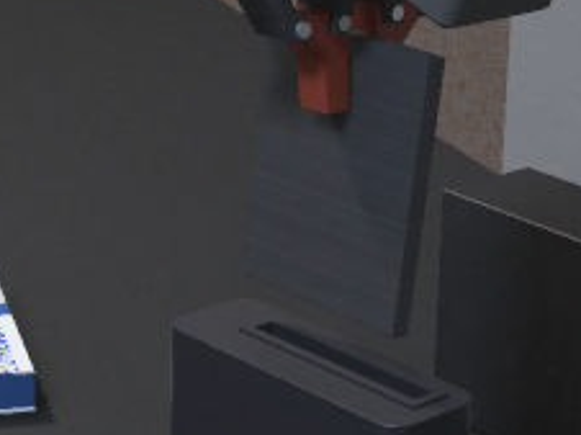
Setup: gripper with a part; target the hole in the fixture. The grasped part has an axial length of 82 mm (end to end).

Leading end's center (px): [320, 303]
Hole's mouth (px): [340, 358]
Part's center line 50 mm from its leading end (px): [341, 139]
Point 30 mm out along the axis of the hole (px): [343, 263]
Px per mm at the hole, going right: 3.4
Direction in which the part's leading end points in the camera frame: [-0.13, 0.96, 0.24]
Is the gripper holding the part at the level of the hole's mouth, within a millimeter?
No
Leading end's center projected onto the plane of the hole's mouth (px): [319, 349]
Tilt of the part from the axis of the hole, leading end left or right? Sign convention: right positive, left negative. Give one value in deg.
-5
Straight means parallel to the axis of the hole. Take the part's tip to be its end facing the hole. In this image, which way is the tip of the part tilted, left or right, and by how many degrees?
Left, 5 degrees
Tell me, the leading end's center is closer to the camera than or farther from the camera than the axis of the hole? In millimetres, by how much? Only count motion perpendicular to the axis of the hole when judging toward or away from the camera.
Farther, 6.3 mm
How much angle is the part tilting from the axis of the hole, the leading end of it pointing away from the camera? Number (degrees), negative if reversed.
-5
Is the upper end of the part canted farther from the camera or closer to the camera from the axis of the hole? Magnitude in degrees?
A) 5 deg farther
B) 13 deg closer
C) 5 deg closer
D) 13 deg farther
A
